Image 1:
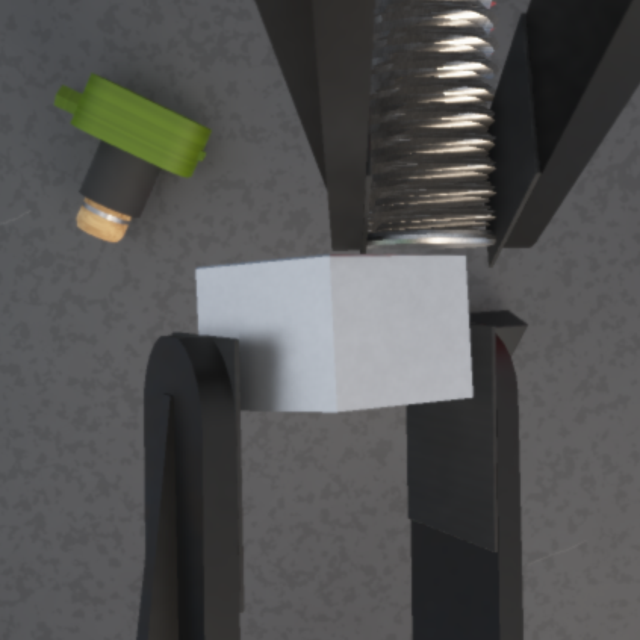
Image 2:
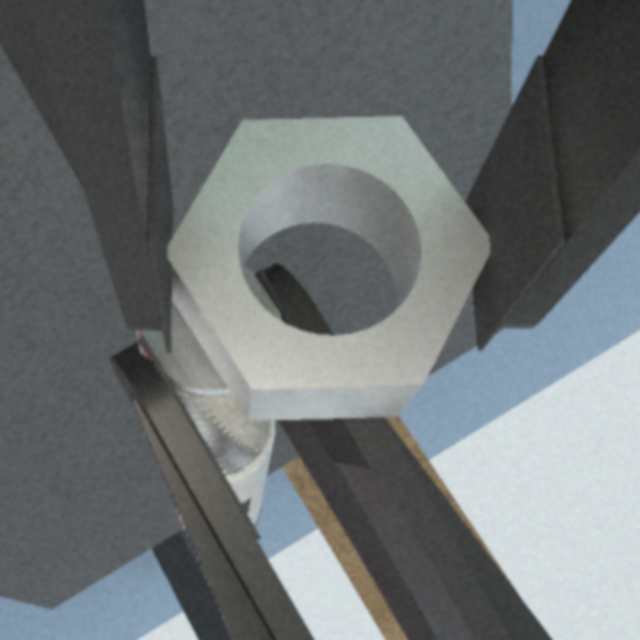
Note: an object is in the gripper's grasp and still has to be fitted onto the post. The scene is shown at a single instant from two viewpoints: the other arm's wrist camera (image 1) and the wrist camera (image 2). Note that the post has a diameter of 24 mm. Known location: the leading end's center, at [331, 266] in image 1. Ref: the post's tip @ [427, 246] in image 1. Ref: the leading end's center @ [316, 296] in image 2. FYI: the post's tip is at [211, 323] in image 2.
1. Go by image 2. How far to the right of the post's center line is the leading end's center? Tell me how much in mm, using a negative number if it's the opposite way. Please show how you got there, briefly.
Leading end at [316, 296], post at [211, 323]
Gap along the axis ≈ 3.1 mm
Pushed straight on, it lands at [314, 304]
Its miss has a component of 100.3 px to the right
Scale that way ≈ 6.38 px/mm
Offset = 100.3 / 6.38 = 15.7 mm
Final answer: 15.7
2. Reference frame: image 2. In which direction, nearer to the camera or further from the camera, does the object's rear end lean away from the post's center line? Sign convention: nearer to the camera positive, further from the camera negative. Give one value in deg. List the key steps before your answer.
If it were straight, the object would be seen about 23° from end-on
It's seen about 19° from end-on
Its rear end leans 23 - 19 = 4° nearer to the camera, so its leading end points further from the camera
Final answer: 4
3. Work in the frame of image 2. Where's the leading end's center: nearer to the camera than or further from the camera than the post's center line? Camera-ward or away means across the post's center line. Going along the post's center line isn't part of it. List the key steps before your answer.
Image 2: leading end at [316, 296], post at [211, 323]
Image 1: leading end at [331, 266], post at [427, 246]
Let g be the gap along the axis, d the offset away from image 2's camera, and s the offset to the right in image 2
s ≈ 15.7 mm
In image 2 it looks 3.6 mm out along the axis: 0.35 g + 0.93 d - 0.14 s = 3.6
In image 1 it looks 2.8 mm out along the axis: 1.0 g + 0.03 d - 0.03 s = 2.8
Solving: g = 3.1 mm, d = 5.1 mm
Final answer: Further
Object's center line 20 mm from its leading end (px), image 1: [337, 394]
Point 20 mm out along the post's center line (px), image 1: [428, 369]
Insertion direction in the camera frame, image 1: [-0.02, -1.00, -0.02]
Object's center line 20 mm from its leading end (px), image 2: [329, 248]
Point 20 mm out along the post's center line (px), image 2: [209, 272]
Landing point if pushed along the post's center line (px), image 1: [331, 246]
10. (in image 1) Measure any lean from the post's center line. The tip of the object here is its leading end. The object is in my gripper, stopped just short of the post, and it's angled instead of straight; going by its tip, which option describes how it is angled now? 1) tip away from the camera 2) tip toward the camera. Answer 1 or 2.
1
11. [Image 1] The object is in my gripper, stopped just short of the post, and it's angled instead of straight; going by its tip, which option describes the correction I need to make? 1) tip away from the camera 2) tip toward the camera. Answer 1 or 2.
2
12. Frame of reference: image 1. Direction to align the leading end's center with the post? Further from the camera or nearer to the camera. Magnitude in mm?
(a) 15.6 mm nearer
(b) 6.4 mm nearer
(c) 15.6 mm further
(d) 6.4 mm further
d
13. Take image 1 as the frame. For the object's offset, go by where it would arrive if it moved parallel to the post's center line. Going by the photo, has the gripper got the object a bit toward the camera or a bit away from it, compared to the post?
A bit toward the camera, 6.4 mm.
